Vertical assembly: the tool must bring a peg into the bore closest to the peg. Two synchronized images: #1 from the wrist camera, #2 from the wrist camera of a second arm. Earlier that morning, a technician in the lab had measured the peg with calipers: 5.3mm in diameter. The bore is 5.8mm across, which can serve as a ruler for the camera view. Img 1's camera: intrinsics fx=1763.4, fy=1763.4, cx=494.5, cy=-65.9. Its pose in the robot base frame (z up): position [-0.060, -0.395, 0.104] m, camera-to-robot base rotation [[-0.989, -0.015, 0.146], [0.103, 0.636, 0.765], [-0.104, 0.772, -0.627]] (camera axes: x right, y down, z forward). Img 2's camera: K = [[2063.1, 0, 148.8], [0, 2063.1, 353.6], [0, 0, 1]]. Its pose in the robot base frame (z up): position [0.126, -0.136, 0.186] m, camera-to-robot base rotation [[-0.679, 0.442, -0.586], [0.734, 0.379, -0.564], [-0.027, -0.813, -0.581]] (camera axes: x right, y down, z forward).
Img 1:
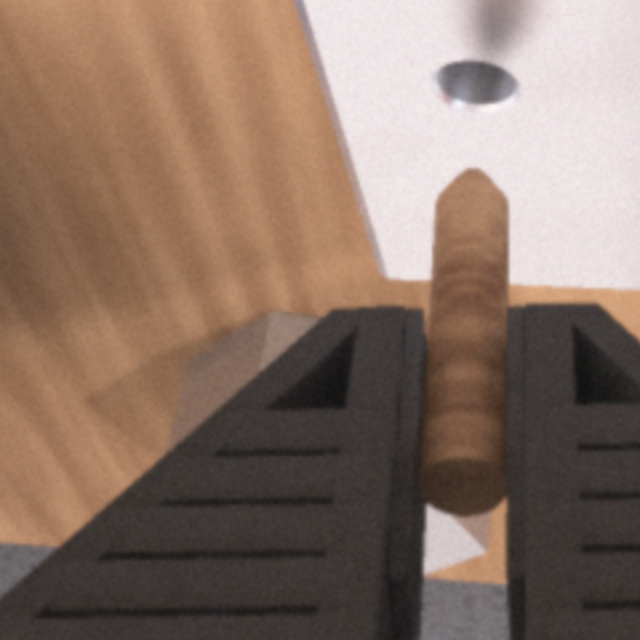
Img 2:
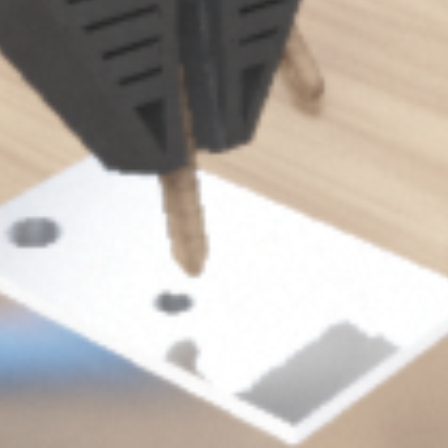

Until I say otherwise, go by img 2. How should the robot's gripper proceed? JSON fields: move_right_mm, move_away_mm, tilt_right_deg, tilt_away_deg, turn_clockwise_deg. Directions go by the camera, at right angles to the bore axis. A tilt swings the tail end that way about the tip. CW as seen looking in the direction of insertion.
{"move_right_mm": -2.8, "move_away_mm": 2.6, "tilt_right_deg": 8, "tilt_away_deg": -17, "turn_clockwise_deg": 0}
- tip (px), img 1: (473, 178)
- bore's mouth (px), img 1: (475, 86)
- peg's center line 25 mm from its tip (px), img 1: (464, 453)
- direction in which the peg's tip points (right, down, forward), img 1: [0.01, -0.55, 0.84]
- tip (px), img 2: (194, 277)
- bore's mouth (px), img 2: (173, 301)
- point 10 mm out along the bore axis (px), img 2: (172, 237)
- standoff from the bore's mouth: 5 mm
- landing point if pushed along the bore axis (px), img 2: (195, 311)
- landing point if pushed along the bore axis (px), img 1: (481, 116)
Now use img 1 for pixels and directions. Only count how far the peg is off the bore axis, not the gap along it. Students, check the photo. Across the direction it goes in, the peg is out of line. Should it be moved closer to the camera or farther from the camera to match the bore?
Closer
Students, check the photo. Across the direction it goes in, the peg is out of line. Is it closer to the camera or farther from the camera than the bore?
Farther
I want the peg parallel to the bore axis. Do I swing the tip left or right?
right
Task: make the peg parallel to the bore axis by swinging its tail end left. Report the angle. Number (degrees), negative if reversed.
4
